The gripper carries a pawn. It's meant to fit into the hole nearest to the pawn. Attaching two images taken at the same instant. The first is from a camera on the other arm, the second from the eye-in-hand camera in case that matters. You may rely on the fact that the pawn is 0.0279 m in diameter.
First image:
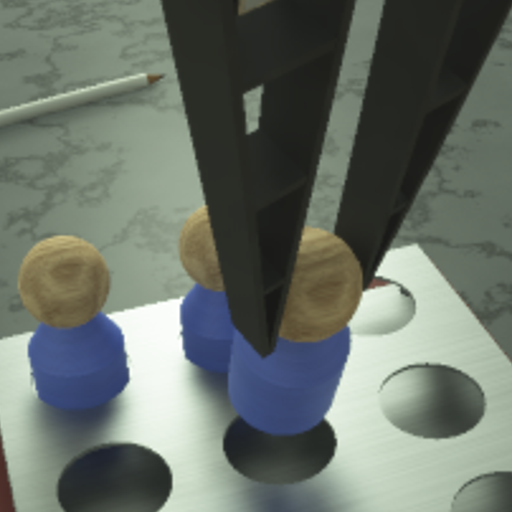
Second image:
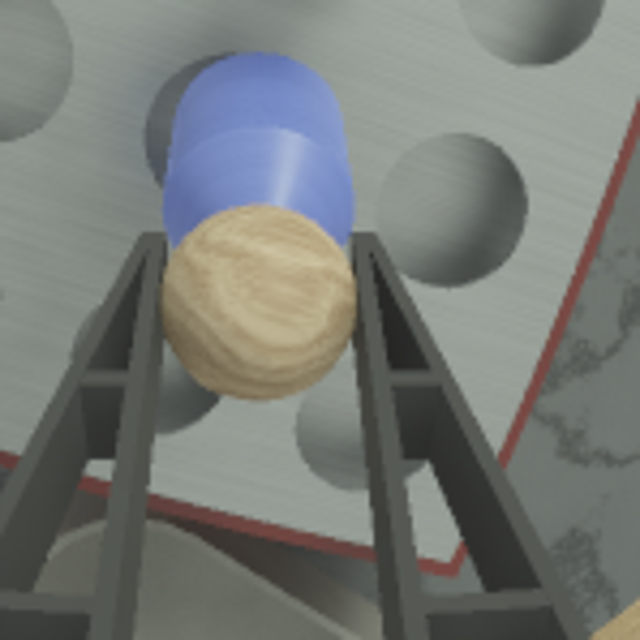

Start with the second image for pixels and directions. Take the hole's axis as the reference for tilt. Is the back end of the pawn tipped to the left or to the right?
left

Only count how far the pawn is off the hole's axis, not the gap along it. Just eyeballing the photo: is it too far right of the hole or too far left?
It's too far right.

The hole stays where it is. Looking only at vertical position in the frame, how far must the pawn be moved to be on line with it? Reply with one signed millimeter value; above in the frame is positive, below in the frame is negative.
-3.8 mm

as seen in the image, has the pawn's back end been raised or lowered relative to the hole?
it's been lowered.
